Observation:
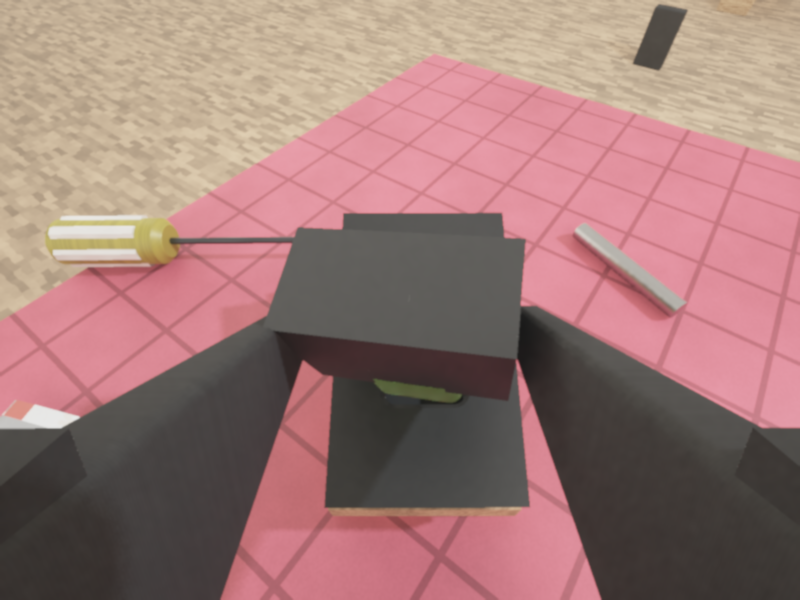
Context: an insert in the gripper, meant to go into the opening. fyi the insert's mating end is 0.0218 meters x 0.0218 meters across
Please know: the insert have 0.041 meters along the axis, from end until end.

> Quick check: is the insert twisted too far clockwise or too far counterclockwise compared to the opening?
clockwise
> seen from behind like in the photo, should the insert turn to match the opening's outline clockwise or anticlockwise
anticlockwise
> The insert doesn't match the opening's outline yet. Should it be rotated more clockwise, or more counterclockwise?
It should be rotated more counterclockwise.
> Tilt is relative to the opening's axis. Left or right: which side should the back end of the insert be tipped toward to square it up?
Right
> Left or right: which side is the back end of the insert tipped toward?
Left
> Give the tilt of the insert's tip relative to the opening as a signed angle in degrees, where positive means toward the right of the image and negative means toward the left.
+10°
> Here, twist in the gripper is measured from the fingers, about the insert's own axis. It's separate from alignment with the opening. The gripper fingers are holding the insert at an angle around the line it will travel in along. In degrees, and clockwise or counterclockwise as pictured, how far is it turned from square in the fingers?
10 degrees, clockwise
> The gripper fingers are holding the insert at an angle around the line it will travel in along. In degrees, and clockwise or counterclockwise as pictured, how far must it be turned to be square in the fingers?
10 degrees, counterclockwise
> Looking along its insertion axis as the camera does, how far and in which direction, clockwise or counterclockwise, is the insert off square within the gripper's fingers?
It's 10° clockwise off square in the fingers.
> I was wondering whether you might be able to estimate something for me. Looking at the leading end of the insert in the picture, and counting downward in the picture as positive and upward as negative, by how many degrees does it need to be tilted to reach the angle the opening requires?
-5°
